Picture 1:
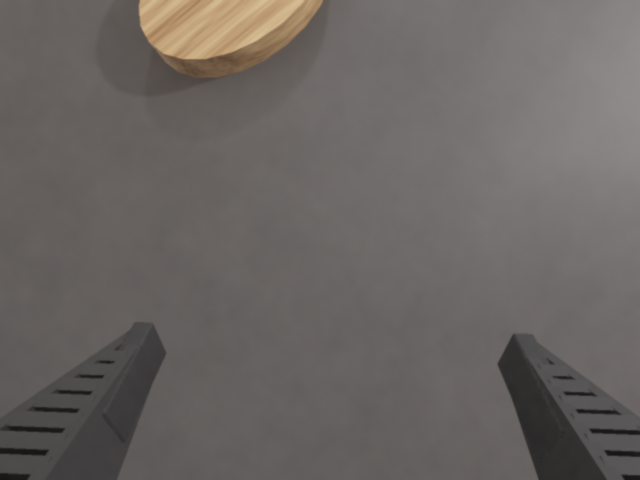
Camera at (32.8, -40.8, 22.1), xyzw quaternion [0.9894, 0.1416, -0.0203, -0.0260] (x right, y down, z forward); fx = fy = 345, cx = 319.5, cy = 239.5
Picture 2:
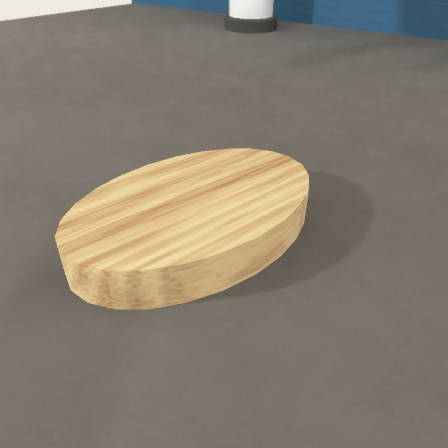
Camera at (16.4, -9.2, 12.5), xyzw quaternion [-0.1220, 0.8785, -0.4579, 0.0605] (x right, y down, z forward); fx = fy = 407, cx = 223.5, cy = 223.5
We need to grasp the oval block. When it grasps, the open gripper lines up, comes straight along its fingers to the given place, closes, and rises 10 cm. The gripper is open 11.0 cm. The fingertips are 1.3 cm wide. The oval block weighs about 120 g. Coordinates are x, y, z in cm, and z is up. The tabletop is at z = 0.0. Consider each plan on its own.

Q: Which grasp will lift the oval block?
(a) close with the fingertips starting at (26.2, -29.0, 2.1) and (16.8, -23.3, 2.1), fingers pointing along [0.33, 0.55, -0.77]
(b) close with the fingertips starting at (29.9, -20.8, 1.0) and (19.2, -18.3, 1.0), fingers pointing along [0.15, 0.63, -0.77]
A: (a)

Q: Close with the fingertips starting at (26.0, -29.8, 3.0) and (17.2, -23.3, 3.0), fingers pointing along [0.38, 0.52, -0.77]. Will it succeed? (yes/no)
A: no

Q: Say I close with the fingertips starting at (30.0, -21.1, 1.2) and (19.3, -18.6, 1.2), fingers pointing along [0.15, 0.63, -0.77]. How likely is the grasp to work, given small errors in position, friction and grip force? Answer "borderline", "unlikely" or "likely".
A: unlikely

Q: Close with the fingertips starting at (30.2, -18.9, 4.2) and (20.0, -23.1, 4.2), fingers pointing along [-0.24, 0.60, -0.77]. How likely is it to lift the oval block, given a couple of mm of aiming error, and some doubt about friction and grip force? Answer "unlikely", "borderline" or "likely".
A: unlikely

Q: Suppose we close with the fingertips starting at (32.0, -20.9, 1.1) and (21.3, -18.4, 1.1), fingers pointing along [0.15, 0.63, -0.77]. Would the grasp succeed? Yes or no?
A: No
